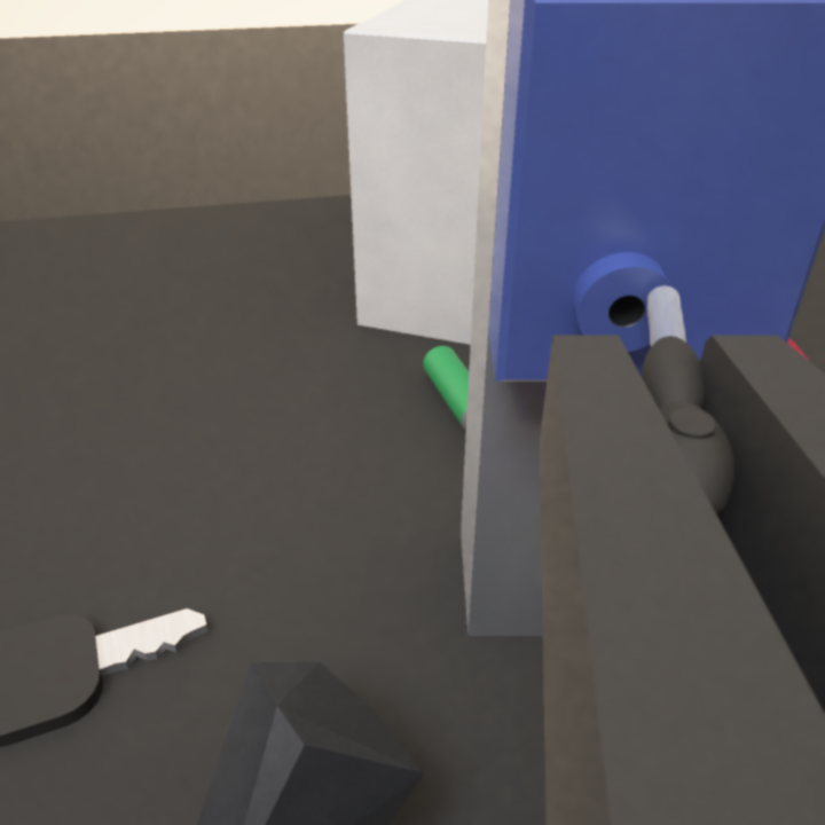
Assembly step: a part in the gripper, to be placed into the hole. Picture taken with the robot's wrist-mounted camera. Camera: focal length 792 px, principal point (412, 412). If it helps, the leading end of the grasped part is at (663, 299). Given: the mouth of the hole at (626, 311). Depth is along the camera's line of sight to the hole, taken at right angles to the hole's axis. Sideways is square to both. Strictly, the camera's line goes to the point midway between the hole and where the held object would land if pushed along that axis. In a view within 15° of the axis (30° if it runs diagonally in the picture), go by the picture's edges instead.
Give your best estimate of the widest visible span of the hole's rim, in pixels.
36 px
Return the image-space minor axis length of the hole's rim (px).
29 px
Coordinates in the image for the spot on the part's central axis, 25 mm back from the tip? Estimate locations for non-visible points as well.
(677, 421)
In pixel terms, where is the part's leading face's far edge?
(668, 311)
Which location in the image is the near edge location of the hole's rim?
(620, 298)
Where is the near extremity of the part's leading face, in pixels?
(657, 286)
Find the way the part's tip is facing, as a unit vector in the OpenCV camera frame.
[0.19, -0.59, 0.79]
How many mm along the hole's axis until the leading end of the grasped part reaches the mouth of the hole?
1.2 mm
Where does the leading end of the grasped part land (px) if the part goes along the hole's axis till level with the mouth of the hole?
(660, 294)
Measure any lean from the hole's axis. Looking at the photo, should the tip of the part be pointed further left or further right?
It should be pointed further left.
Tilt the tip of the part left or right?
Left
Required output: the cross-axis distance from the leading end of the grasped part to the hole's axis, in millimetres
4.5 mm
